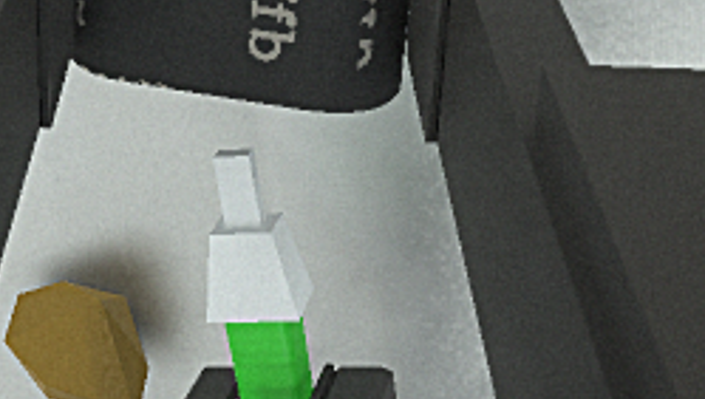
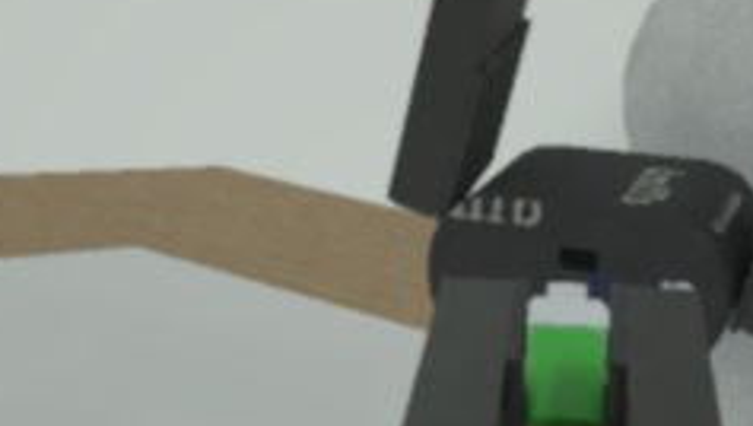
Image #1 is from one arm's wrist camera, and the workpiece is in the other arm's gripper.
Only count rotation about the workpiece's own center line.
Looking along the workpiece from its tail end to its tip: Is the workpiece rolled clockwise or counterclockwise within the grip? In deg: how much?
0°
